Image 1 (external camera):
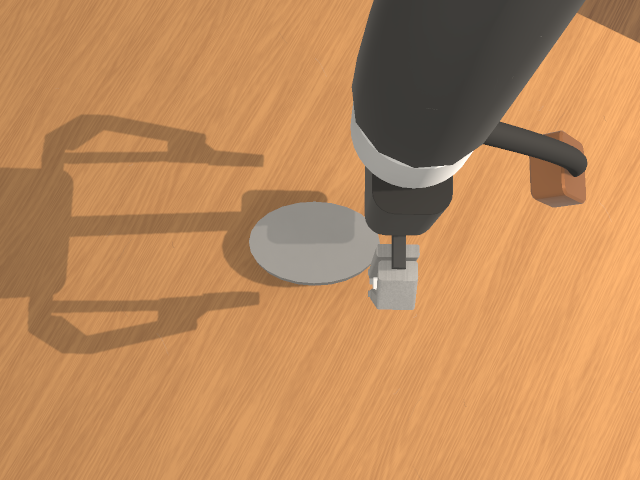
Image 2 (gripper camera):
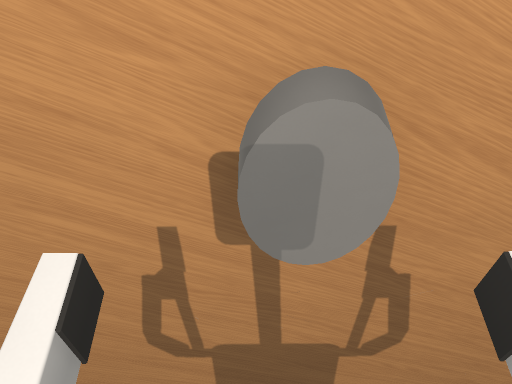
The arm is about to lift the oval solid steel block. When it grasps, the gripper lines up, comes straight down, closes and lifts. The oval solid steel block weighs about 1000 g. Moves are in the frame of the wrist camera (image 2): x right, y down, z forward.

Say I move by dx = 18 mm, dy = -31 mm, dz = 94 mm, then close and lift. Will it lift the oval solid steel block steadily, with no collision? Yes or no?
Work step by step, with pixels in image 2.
Open fingertips: [205, 171] and [421, 171]
Their height above the table: 5 mm
Way in: clear.
The fingers overlap it by 16 mm from their tips.
Width at the pads: 71 mm
Once gripped, the pads press on it head-on.
Weight: about 1000 g
Center of mass: [313, 183], 2 mm horizontally from the middle of where it's gripped
The pads can hold that.
Answer: Yes
